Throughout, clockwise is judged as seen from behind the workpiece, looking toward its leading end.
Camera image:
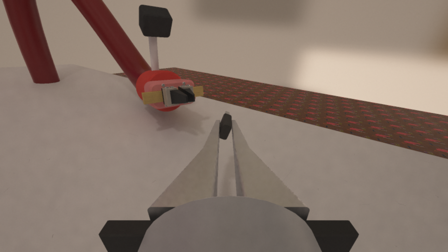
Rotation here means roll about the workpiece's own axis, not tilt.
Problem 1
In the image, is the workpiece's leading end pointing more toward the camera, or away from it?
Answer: away
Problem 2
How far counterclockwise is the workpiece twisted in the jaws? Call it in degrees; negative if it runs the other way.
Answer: -22
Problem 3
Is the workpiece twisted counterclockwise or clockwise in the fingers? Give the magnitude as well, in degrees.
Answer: clockwise, 22°
